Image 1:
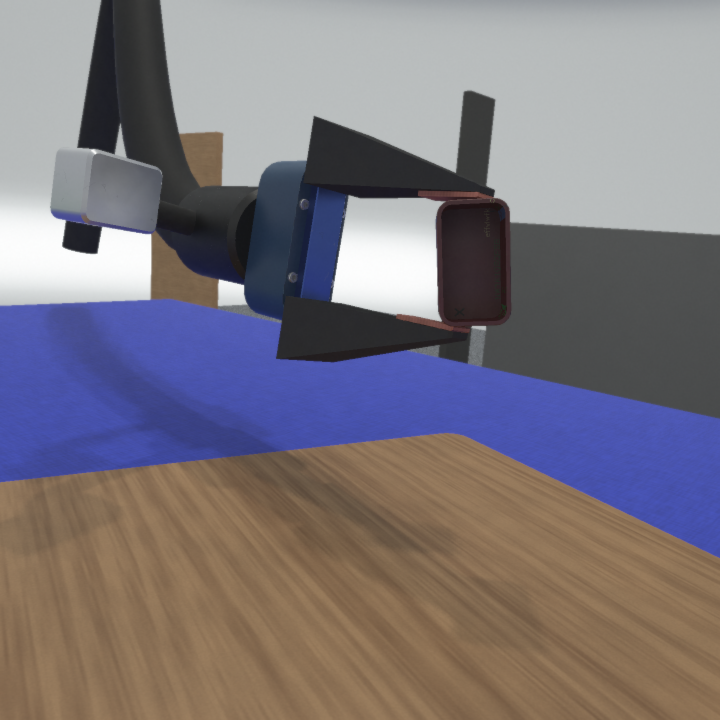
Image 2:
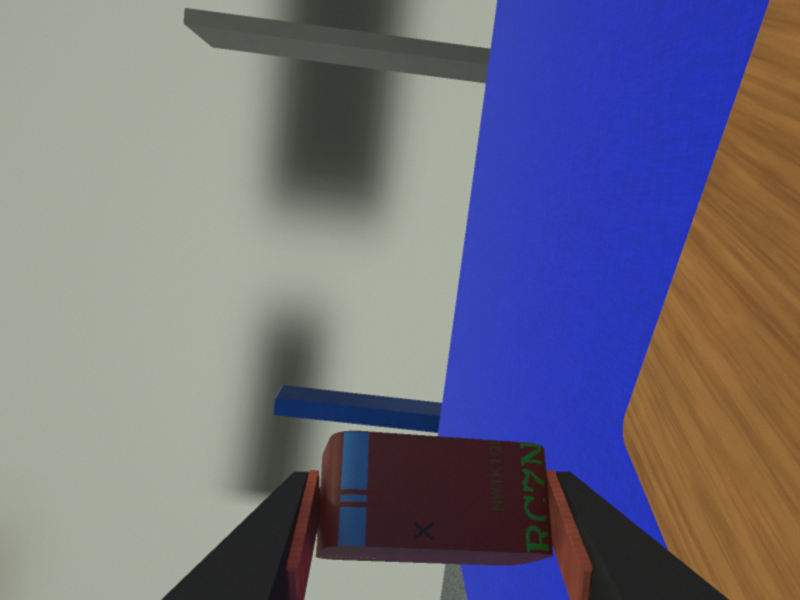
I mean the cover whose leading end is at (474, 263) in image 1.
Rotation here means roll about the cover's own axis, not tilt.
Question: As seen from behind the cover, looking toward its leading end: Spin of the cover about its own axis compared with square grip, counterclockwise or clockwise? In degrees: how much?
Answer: Clockwise, 12°
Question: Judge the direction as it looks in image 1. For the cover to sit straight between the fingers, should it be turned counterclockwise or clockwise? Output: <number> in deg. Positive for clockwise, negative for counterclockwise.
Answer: 12
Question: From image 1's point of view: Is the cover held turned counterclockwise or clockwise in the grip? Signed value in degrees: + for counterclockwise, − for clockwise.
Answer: 12
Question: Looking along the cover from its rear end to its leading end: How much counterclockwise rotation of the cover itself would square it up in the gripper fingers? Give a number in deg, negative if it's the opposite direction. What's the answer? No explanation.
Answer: 12
